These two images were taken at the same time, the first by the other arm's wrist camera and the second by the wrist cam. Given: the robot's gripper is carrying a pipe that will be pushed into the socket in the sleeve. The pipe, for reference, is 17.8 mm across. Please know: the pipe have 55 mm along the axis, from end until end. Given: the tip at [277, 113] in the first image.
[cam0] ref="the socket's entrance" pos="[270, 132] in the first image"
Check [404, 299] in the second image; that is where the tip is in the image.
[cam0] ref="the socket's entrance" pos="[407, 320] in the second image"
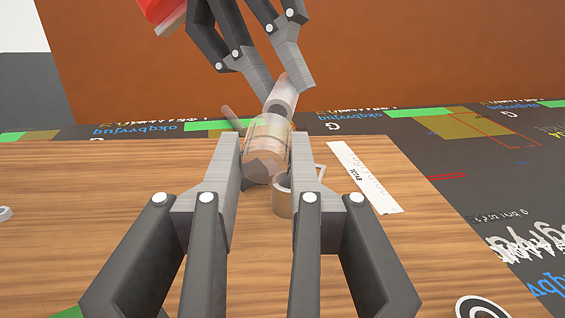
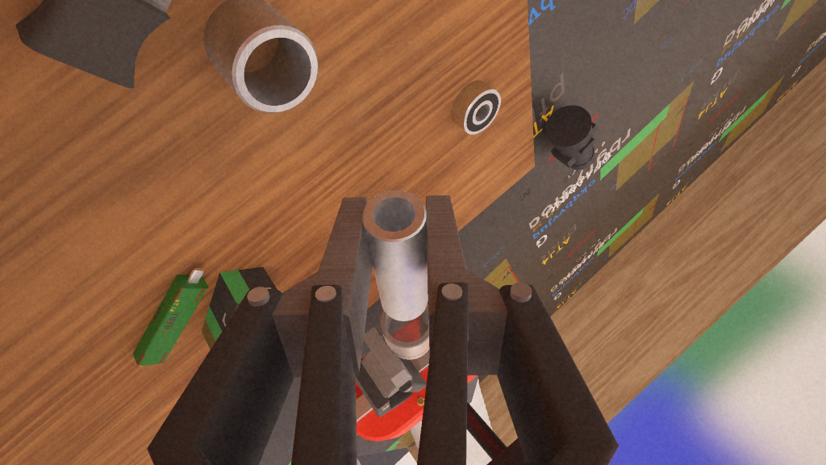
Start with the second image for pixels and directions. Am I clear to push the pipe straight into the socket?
No. Tilt the pipe's rear end 8 deg toward the viewer, pivoting on its tip. Shift the pipe 2.3 mm toward the viewer. Then slide it straight in.
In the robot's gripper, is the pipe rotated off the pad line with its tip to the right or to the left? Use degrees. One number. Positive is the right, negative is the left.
0
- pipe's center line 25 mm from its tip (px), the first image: [283, 97]
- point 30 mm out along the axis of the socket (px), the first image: [276, 103]
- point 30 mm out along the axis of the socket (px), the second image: [403, 298]
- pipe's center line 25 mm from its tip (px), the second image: [400, 266]
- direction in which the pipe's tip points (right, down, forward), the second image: [0.03, 0.56, 0.83]
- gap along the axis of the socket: 21.9 mm
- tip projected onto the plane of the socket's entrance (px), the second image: [406, 314]
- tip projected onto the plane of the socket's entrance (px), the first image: [273, 135]
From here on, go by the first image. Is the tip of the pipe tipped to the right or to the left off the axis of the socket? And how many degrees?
5 deg left
